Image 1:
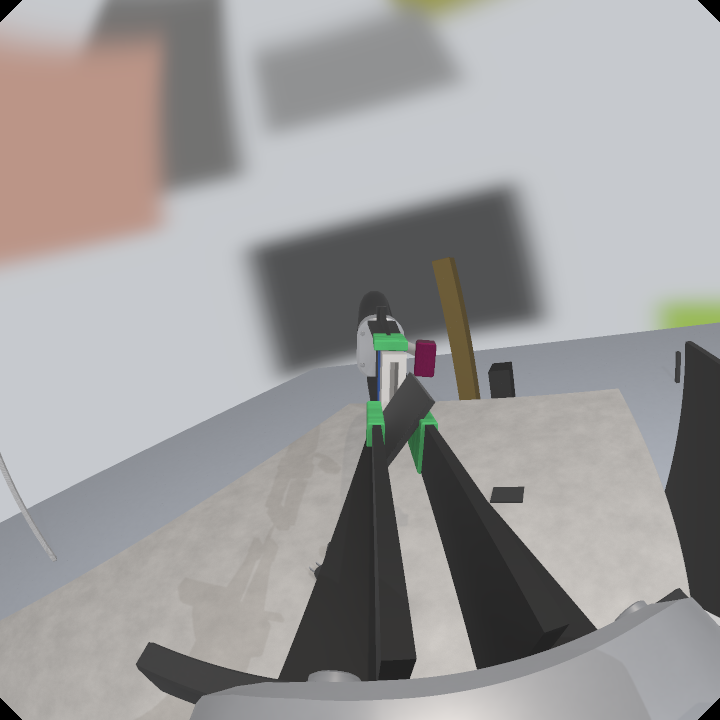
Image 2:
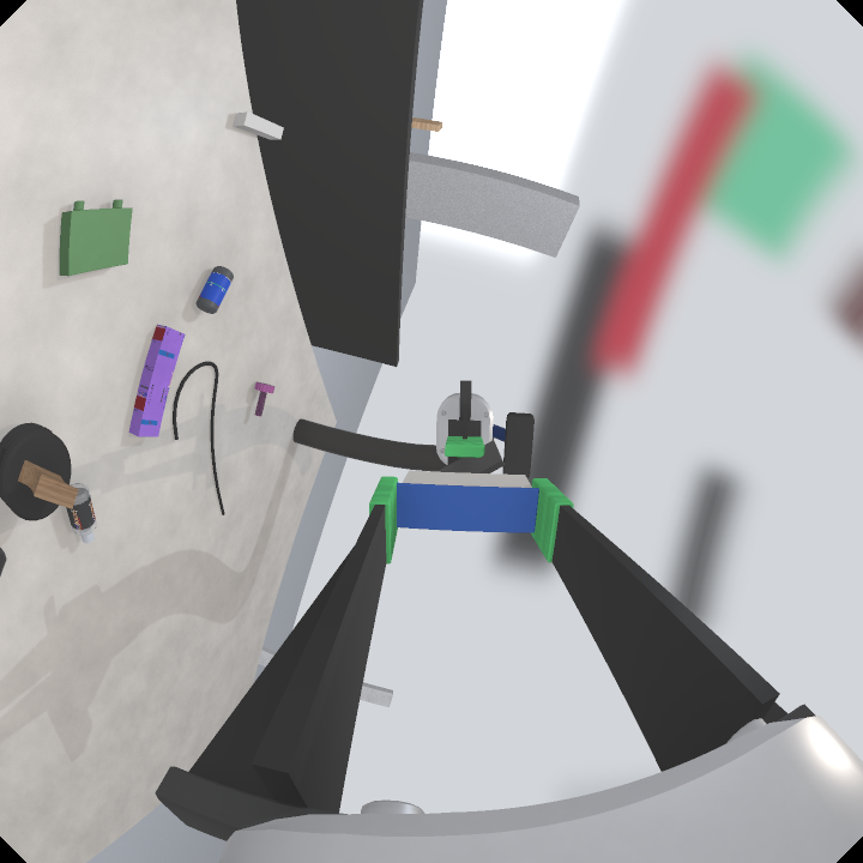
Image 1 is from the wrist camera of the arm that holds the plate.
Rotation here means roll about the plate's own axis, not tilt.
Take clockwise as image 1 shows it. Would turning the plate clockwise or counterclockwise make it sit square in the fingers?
Counterclockwise

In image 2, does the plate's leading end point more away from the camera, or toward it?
Toward

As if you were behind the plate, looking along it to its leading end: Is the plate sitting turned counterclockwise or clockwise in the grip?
Clockwise

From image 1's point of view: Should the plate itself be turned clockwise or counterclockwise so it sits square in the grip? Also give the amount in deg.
32 degrees counterclockwise
